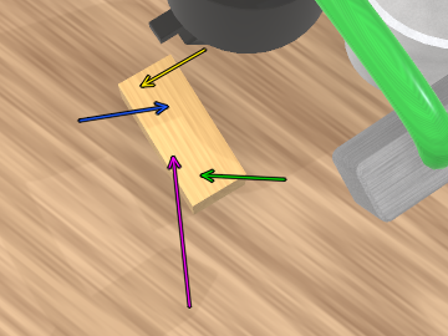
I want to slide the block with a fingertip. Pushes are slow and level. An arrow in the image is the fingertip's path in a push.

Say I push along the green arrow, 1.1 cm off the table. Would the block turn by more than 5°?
Yes

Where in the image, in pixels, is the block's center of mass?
(182, 134)
